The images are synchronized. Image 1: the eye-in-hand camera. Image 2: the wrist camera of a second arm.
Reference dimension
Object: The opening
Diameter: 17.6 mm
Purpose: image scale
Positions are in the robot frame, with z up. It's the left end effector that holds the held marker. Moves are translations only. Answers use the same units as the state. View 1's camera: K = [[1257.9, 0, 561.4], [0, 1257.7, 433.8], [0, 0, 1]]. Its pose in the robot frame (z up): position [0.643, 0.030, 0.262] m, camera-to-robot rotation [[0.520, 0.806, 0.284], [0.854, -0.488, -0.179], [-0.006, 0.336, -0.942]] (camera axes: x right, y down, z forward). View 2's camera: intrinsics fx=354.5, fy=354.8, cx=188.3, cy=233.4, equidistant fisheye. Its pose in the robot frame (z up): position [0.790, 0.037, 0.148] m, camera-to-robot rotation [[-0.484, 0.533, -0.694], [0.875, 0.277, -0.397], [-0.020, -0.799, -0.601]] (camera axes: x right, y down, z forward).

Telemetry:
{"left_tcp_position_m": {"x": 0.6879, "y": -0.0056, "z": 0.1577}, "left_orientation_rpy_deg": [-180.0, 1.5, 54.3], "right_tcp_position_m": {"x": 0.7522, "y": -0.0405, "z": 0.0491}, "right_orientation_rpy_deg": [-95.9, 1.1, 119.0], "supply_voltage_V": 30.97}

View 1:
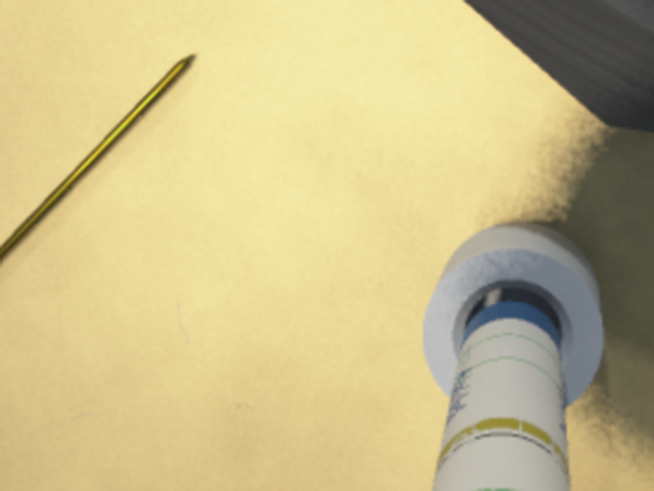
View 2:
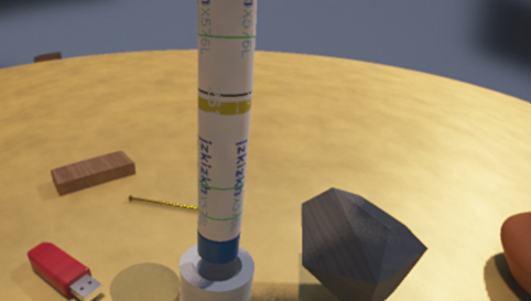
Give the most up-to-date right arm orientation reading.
[-95.9, 1.1, 119.0]
